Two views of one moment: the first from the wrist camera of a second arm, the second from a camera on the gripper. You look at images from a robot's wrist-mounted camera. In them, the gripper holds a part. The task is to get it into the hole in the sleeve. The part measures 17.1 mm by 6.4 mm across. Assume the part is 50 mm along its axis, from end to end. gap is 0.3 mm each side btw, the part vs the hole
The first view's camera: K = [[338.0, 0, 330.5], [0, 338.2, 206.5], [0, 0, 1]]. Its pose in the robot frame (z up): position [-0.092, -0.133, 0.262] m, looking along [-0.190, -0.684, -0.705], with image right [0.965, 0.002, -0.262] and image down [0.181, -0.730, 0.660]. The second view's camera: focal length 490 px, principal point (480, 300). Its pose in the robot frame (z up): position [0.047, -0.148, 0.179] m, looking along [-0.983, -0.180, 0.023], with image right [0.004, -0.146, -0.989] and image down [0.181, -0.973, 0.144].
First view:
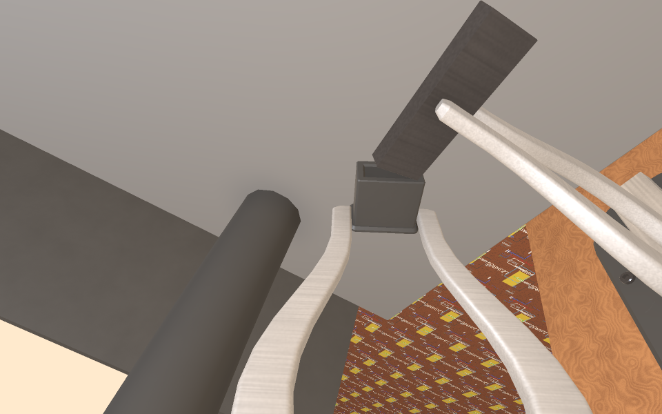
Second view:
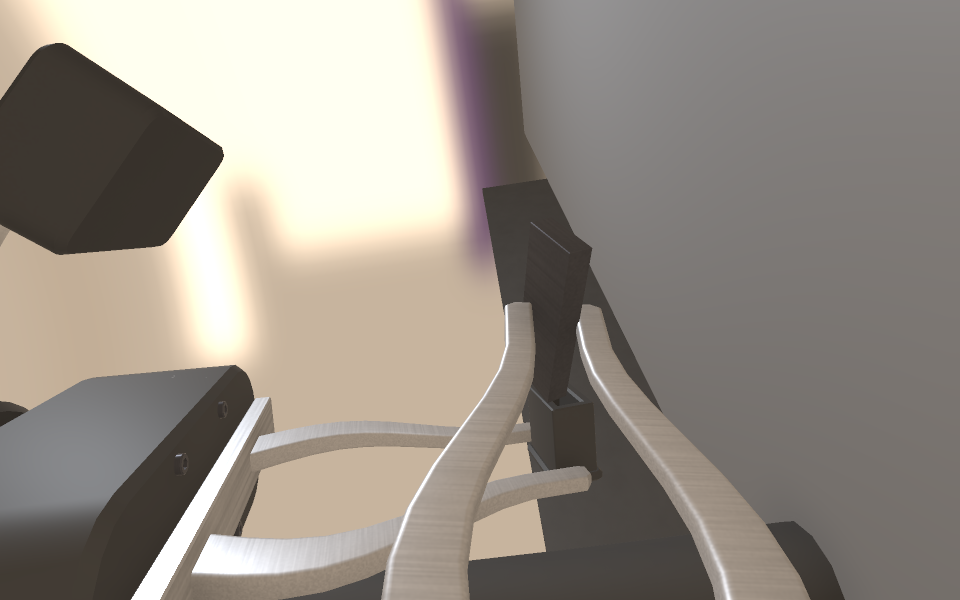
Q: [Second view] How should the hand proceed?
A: Swing the part's rear end 9 degrees left and 25 degrees away from the camera, pivoting on its tip. Roll it 13 degrees clockwise, as seen from its rear end. Shift the part 5 mm right and 2 mm away from the camera. Then slide it straight in.

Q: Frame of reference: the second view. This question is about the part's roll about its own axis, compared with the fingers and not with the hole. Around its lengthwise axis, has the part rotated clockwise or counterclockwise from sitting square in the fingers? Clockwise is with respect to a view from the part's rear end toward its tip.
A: Counterclockwise

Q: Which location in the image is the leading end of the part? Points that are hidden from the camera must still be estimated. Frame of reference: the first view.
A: (394, 168)

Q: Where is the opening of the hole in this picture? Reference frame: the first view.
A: (389, 171)

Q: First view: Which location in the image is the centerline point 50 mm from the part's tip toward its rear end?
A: (509, 21)

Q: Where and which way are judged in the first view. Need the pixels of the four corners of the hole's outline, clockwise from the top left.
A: (364, 164), (413, 166), (416, 177), (365, 175)

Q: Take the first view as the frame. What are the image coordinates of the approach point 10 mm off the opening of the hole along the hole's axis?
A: (393, 146)

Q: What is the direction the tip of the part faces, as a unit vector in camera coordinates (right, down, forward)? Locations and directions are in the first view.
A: [-0.46, 0.67, 0.59]

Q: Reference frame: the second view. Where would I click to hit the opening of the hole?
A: (558, 392)

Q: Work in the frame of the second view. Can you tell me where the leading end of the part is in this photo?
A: (541, 380)

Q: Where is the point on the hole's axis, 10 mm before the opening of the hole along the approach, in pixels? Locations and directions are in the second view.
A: (556, 361)

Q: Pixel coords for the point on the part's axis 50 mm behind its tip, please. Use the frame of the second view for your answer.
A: (560, 234)

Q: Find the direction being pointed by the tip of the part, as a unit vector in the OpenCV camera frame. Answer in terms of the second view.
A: [-0.02, 0.81, 0.59]

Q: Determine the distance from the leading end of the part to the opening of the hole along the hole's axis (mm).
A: 5 mm

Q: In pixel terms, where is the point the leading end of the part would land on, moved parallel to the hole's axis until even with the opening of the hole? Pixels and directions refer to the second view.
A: (542, 396)

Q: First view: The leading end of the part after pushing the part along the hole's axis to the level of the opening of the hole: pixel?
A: (392, 180)

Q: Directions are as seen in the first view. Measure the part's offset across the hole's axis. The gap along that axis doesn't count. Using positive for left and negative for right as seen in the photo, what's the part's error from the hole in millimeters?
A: -2 mm

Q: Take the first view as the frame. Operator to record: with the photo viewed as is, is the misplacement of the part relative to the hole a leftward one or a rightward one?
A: Rightward
